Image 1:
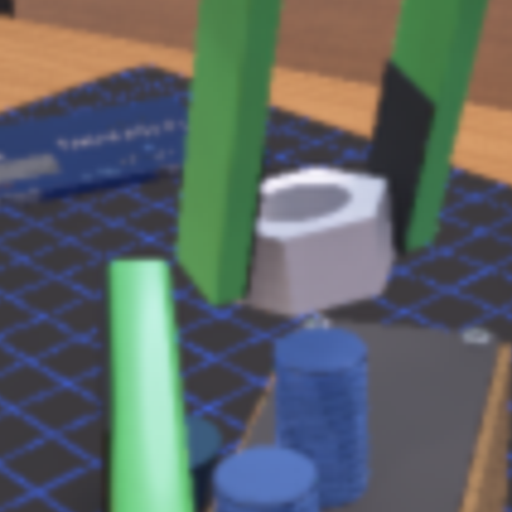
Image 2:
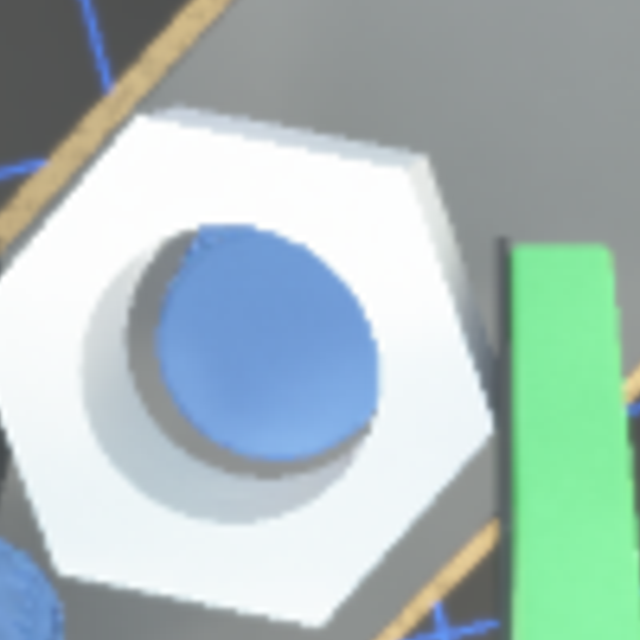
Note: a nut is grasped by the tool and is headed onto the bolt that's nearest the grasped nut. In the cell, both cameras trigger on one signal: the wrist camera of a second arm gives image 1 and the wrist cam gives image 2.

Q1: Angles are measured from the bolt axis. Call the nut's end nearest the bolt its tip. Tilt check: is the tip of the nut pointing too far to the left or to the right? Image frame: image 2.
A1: right
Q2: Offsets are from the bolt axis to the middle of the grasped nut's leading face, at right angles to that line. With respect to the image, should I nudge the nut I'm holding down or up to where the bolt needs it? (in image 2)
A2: down
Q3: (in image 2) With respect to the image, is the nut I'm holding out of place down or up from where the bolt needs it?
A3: up
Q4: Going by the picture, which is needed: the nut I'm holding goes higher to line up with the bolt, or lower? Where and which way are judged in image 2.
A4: lower
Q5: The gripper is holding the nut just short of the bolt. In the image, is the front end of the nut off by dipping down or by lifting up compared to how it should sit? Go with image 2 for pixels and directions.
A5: down
